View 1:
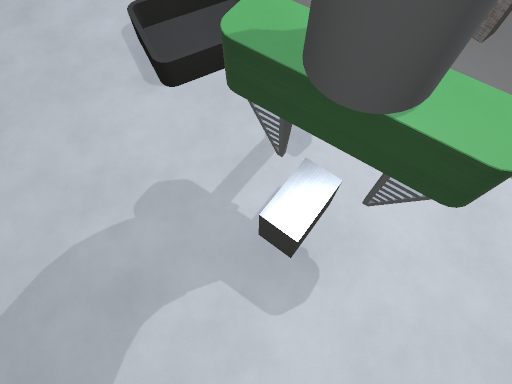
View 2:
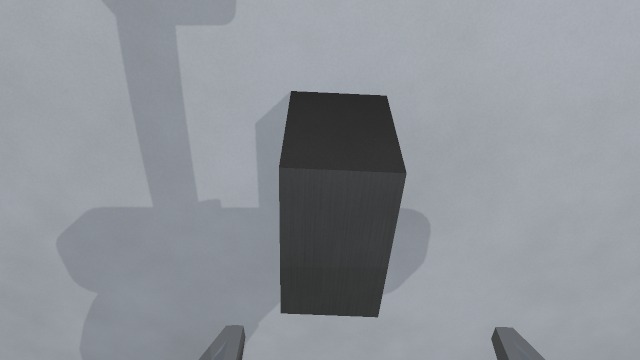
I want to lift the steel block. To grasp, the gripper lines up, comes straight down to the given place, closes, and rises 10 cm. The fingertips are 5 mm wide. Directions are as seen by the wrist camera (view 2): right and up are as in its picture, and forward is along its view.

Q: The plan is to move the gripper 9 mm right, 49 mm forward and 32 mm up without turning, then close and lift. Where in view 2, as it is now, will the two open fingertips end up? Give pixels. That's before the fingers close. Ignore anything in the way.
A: [295, 190] and [464, 191]

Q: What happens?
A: A finger hits the steel block on the way in.
